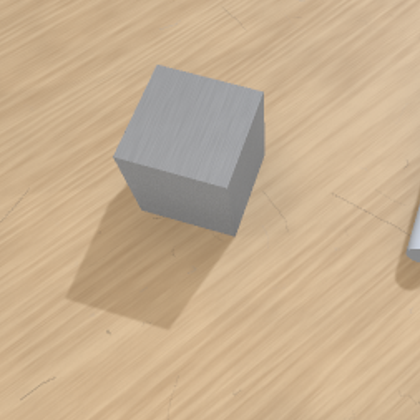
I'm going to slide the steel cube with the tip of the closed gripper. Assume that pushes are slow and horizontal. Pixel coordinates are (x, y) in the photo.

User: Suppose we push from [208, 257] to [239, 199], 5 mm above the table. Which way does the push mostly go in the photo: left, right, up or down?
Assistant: up

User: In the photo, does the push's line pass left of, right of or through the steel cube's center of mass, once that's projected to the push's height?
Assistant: Right of it

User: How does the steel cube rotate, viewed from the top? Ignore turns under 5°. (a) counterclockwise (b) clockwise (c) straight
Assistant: a
